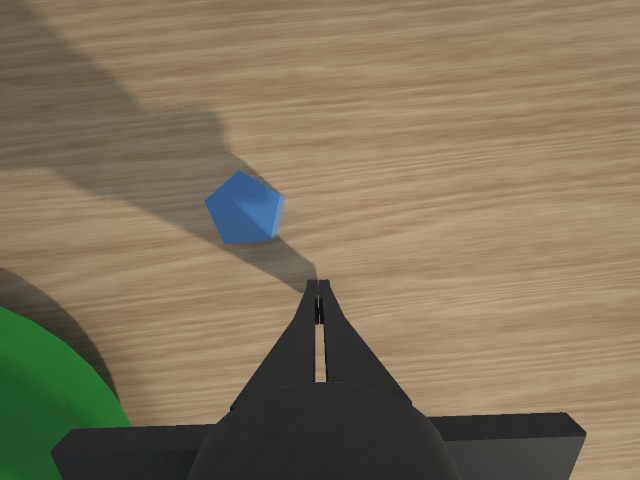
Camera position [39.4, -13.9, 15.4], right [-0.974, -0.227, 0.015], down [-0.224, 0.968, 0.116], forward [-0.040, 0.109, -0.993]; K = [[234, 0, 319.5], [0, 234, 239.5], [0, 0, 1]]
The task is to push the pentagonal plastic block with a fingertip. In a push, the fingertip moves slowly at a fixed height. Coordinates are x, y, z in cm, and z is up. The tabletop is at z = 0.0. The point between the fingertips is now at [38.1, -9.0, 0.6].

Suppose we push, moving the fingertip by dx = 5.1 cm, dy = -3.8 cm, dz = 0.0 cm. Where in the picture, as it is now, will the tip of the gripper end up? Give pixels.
[253, 216]

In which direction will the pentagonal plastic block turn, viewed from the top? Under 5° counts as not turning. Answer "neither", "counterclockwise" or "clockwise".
neither

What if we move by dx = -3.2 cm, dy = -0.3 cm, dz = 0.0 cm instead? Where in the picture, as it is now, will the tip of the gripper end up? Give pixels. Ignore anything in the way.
[367, 297]

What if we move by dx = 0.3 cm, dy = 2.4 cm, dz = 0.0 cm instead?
[306, 324]

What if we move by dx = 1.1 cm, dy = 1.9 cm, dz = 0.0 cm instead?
[295, 315]

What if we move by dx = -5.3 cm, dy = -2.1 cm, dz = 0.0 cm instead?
[405, 278]
